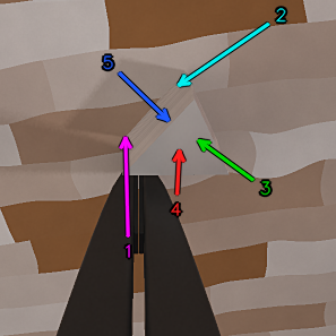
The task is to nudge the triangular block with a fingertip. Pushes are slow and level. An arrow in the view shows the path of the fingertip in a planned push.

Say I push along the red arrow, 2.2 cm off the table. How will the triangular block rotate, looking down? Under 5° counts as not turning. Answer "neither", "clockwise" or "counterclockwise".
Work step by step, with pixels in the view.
The push goes from (177, 193) to (179, 151).
In the view, it goes mostly up.
The center of mass is at (178, 132). Projected to the push's height, it's at (179, 139).
The push's line passes through the center of mass.
Pushing up, through the center of mass, slides it with almost no turn.
Answer: neither
